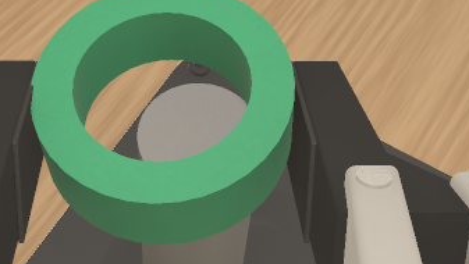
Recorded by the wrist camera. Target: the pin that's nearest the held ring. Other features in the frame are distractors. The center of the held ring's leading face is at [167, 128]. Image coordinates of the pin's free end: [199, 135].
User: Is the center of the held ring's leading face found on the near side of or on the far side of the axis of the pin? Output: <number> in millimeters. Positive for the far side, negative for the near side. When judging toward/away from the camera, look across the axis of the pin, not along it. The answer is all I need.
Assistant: -1.0
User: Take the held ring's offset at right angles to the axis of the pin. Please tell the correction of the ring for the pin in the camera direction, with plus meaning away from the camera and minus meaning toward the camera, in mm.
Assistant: +1.0 mm
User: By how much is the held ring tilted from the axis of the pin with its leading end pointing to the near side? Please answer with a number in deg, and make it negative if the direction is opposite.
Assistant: 0.6
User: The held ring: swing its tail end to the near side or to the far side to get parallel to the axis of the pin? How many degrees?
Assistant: Near side, 0.6 degrees
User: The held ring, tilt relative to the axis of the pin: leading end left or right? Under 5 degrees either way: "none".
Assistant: none
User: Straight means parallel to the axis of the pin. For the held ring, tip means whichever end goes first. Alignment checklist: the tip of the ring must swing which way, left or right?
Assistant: left
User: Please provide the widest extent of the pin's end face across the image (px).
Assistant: 125 px
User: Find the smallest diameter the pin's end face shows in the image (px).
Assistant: 108 px
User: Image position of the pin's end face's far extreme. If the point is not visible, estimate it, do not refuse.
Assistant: [200, 83]
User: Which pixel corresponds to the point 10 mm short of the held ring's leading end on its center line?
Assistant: [163, 94]
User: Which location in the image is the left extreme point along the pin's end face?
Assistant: [137, 133]
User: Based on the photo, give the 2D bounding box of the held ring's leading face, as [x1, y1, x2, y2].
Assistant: [44, 31, 291, 244]
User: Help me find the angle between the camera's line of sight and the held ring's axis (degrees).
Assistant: 32.1 degrees
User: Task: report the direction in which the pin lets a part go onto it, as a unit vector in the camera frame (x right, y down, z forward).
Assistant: [-0.01, 0.66, 0.75]
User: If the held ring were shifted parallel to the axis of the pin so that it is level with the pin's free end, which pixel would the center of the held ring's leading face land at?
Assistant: [167, 139]
